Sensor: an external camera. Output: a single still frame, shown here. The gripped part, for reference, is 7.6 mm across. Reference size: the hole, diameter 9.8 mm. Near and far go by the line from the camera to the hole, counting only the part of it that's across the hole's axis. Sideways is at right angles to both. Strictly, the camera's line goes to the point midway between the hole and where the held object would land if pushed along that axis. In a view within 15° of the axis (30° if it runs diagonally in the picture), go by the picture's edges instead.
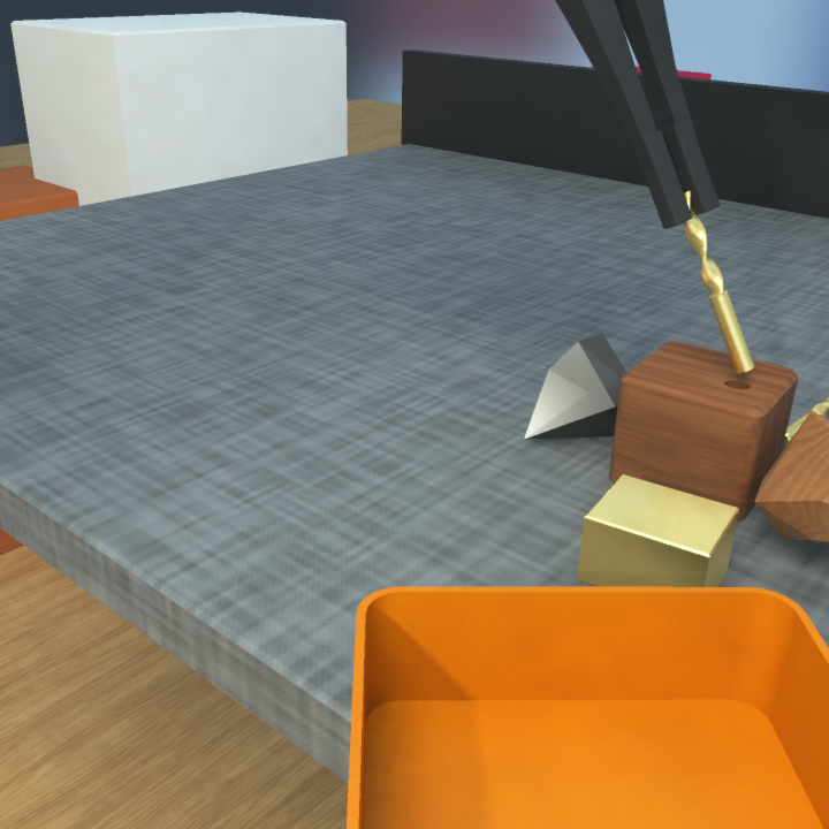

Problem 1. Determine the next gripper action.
Tilt the gripped part's upper end 28 deg right and 7 deg towards the camera, pivoting on its leading end. Move the gripped part 2.3 mm left and 2.9 mm towards the camera. Then push it straight in.
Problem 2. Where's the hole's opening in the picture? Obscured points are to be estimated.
[737, 383]
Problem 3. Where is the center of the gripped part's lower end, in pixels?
[746, 371]
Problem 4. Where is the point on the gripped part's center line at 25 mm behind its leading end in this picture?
[725, 313]
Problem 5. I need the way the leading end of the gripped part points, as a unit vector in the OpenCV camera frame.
[0.39, 0.91, 0.15]
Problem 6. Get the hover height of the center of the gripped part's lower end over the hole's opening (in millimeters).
4.8
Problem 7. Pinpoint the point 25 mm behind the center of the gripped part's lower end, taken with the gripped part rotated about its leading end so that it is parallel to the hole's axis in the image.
[757, 312]
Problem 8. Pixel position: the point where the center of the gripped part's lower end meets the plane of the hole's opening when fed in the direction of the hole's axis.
[744, 382]
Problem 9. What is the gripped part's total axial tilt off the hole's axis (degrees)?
29
